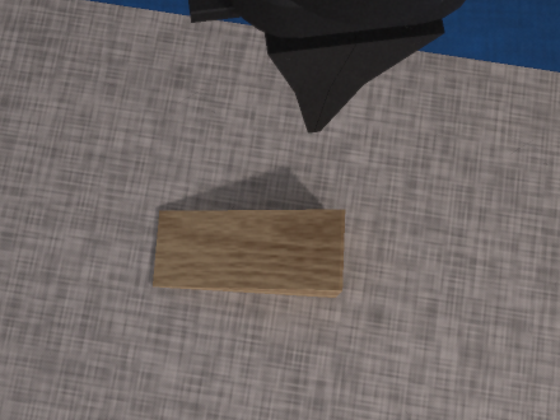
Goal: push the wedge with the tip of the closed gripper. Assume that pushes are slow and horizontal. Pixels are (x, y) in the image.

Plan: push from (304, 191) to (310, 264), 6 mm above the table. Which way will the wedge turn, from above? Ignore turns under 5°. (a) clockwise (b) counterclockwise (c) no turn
a
